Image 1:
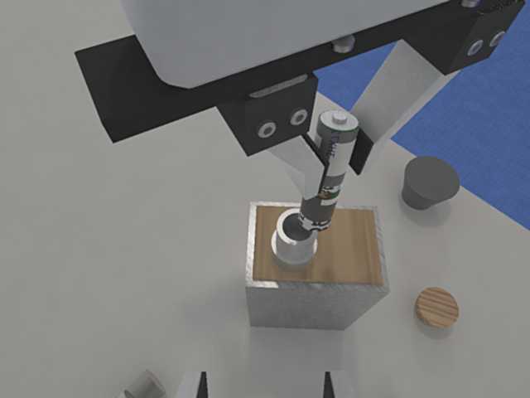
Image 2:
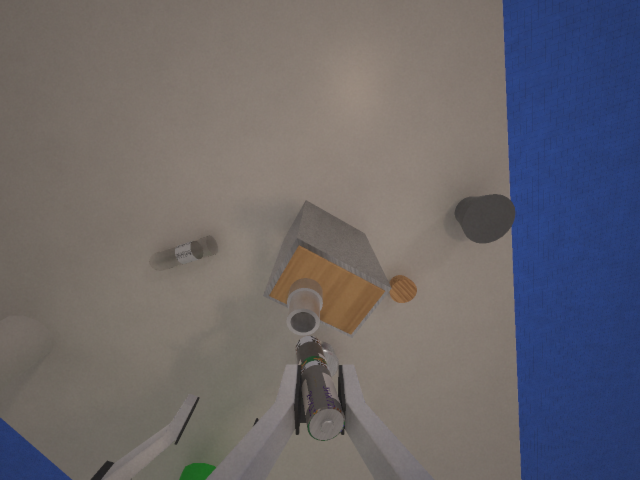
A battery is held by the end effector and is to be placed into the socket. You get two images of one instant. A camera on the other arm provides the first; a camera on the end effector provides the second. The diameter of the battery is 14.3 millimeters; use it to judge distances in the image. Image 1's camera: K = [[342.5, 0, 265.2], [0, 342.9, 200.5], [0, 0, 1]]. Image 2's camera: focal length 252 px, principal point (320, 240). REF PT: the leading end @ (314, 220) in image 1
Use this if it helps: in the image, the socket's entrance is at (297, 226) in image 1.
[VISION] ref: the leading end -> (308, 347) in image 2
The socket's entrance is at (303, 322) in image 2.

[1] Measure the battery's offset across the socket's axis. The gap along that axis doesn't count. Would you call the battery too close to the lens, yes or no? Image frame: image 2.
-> No
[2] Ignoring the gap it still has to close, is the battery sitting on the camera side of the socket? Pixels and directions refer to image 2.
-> No
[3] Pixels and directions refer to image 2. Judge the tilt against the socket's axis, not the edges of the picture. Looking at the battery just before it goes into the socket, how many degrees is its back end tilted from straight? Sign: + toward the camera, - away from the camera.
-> +13°
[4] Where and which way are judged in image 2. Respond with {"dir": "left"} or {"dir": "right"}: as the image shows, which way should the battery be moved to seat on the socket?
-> {"dir": "left"}
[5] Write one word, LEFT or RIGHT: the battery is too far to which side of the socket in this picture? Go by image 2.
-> RIGHT
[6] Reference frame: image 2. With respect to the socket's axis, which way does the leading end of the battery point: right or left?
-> Left
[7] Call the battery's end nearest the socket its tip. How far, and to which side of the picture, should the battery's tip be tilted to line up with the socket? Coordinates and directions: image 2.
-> 9° to the right
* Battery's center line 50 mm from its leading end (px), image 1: (339, 119)
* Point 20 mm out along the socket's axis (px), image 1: (302, 206)
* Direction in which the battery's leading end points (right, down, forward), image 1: [-0.07, 0.72, 0.69]
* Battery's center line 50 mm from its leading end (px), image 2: (326, 424)
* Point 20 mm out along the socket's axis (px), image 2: (300, 347)
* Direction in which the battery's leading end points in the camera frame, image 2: [-0.18, -0.15, 0.97]
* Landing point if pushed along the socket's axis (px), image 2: (309, 330)
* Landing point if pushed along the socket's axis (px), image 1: (310, 233)
